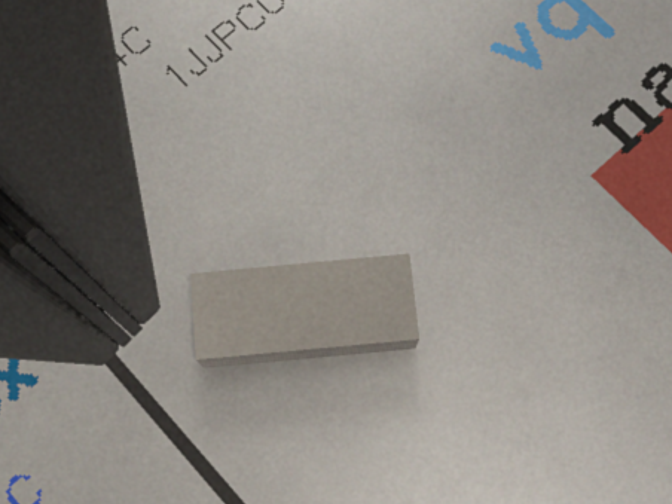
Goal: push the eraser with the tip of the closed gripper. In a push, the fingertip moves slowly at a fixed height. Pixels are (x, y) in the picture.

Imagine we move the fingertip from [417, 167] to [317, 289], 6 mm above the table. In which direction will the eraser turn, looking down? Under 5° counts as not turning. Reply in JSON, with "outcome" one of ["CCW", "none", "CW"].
{"outcome": "CW"}
